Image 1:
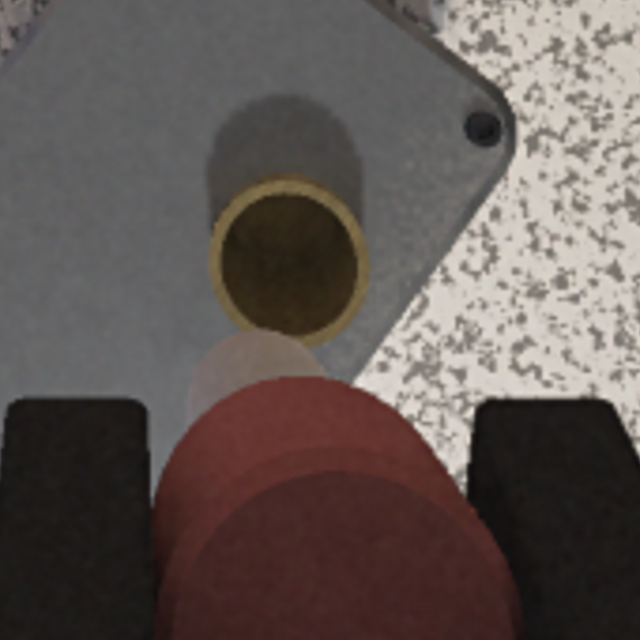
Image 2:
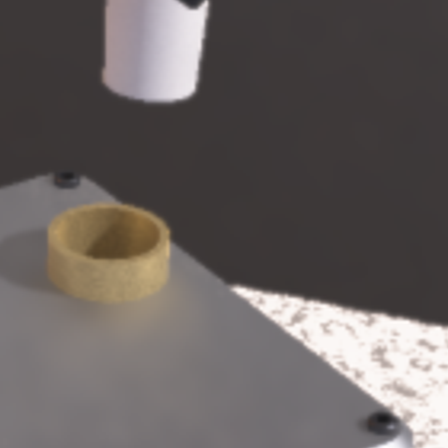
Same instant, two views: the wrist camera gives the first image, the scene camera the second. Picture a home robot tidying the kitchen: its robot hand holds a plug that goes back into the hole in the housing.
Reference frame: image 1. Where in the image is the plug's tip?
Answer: (259, 406)

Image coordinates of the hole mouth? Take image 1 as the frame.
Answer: (288, 264)

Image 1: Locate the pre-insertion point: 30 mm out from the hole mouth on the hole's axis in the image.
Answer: (296, 334)

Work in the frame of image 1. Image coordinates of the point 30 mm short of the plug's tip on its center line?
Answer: (313, 568)

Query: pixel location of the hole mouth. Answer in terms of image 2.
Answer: (108, 233)

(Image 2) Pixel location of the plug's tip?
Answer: (149, 84)

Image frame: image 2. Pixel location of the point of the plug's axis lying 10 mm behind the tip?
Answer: (155, 20)

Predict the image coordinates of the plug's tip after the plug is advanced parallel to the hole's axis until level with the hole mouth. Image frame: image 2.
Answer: (144, 252)

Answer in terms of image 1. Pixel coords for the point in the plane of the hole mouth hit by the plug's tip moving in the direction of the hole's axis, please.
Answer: (260, 325)

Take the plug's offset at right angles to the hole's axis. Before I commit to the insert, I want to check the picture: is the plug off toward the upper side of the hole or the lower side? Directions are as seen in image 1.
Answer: It's off toward the lower side in the picture.

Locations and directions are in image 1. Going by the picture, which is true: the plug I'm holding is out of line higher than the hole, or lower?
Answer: lower

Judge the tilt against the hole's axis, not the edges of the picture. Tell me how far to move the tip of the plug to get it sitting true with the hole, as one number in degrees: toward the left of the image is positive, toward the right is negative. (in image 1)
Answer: -7°

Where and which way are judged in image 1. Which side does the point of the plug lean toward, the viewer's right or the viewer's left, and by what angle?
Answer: The viewer's left, 7°
